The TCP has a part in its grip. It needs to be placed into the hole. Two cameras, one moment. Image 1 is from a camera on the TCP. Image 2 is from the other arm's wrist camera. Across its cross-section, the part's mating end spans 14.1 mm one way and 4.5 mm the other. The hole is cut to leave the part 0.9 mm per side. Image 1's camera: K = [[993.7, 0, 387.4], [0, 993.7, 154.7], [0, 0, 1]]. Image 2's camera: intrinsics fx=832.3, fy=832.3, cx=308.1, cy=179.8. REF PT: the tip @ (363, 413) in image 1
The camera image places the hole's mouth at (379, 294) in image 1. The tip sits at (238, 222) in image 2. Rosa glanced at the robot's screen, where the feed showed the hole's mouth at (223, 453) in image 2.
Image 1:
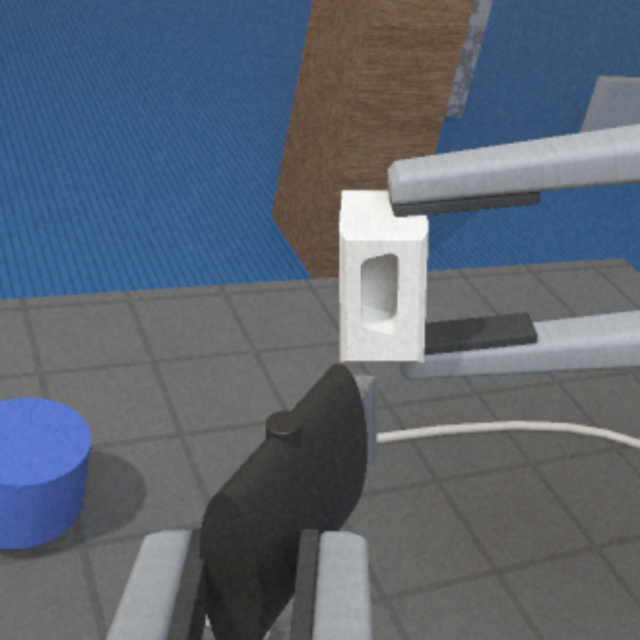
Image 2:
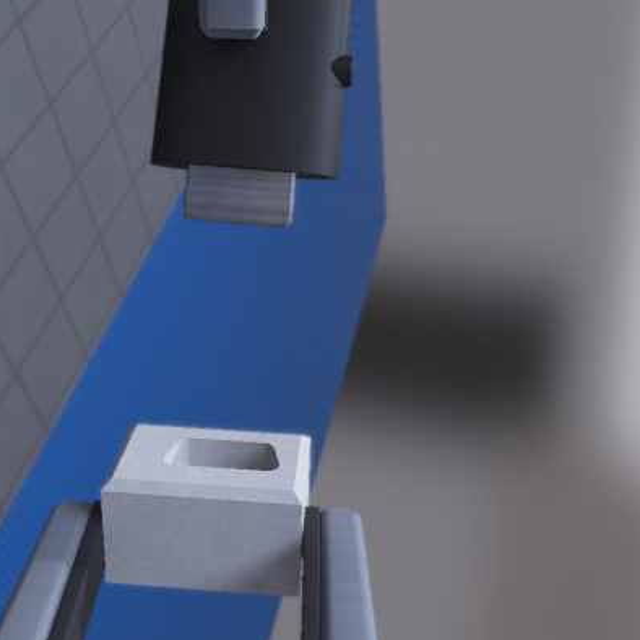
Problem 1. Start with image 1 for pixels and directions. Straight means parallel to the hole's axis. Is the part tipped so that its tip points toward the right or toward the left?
Its tip points toward the right.
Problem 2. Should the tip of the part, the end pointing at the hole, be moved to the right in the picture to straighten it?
No
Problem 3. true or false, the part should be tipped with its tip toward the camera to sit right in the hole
true
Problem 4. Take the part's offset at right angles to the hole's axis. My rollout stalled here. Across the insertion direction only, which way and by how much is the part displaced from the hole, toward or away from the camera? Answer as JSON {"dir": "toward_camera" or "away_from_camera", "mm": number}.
{"dir": "toward_camera", "mm": 1.7}
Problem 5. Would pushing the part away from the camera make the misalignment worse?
No
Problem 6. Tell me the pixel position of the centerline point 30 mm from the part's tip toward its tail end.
(246, 561)
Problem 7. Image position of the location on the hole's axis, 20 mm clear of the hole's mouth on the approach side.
(378, 364)
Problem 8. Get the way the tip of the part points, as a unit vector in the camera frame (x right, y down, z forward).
[0.42, -0.34, 0.84]
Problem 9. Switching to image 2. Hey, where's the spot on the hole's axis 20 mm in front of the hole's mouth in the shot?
(223, 323)
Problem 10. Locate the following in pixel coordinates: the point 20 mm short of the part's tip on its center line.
(252, 73)
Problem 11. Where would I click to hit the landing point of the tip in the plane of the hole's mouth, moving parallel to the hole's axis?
(238, 445)
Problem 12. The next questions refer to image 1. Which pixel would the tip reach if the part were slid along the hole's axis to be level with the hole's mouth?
(367, 285)
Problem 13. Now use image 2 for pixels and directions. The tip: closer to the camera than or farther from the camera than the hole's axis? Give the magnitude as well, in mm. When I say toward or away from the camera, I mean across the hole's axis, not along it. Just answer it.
farther, 1.8 mm
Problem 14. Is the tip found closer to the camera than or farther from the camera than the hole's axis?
farther
